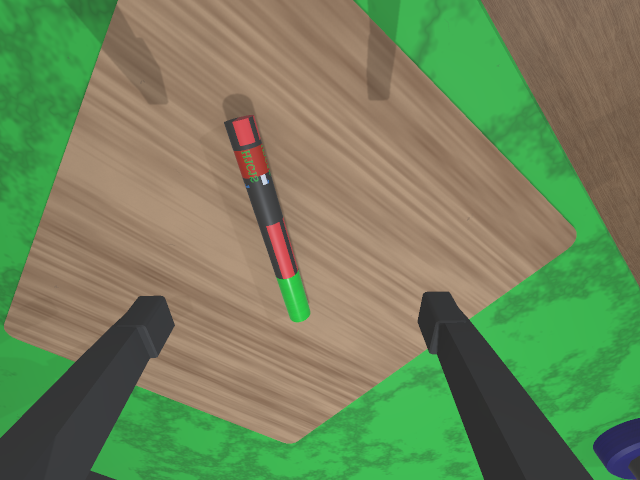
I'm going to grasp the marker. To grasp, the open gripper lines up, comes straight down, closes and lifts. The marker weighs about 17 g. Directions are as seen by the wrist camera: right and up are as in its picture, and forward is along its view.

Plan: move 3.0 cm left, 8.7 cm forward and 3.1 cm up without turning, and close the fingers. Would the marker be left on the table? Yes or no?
No
